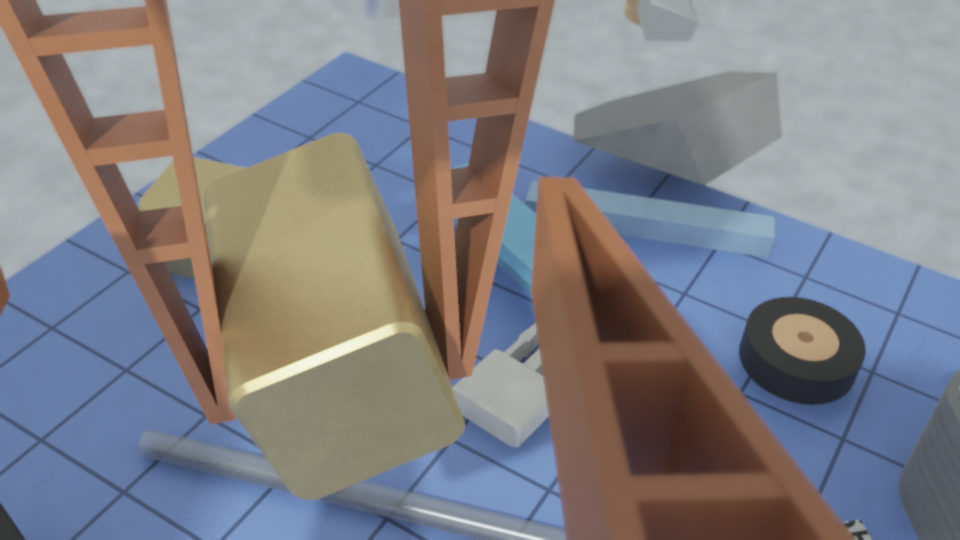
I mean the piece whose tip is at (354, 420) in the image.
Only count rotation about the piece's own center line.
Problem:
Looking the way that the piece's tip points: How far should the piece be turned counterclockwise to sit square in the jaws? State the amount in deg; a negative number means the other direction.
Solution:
18
